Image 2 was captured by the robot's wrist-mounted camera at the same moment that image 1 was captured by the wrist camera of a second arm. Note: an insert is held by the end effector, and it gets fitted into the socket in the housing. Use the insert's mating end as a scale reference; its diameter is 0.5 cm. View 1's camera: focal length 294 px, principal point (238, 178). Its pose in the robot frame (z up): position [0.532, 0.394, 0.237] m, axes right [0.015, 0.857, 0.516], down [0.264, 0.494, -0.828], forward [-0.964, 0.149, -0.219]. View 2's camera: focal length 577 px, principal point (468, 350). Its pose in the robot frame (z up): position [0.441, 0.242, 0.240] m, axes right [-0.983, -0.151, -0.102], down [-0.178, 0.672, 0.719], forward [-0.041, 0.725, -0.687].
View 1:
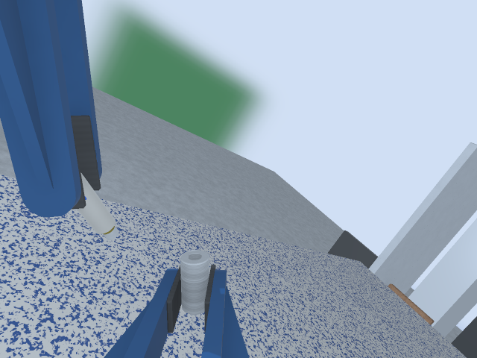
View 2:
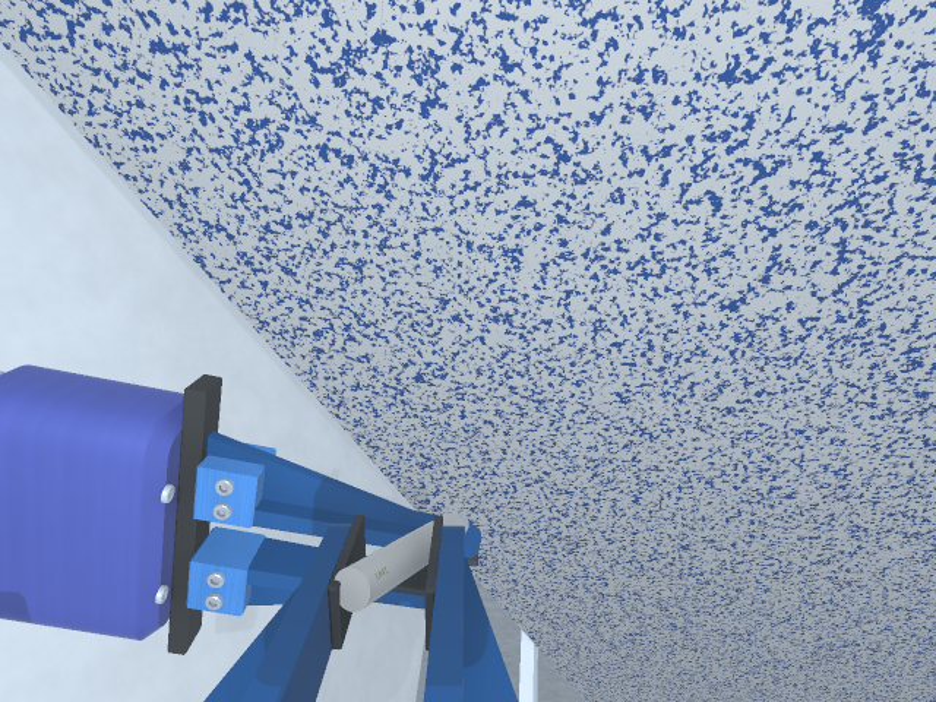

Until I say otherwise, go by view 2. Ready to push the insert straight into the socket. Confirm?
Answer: No. Tilt the insert's tail end 23° right and 18° away from the camera, pivoting on its tip. Move the insert 3 mm left and 31 mm away from the camera. Then guide it straight in.
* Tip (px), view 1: (112, 235)
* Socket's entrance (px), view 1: (194, 256)
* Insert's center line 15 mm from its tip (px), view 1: (92, 208)
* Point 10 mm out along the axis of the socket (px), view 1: (194, 233)
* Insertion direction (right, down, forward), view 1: [-0.03, 0.96, 0.26]
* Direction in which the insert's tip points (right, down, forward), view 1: [0.20, 0.74, 0.64]
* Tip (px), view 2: (460, 523)
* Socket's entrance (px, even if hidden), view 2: (444, 597)
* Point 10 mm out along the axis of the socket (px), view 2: (442, 623)
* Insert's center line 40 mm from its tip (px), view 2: (378, 572)
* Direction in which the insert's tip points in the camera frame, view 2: [0.38, 0.04, 0.92]
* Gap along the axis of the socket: 9 mm
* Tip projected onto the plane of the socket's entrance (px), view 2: (461, 504)
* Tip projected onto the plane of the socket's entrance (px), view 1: (114, 256)
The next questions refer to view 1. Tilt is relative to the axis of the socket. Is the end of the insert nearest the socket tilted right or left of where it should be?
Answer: right
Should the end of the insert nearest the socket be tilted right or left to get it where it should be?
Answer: left
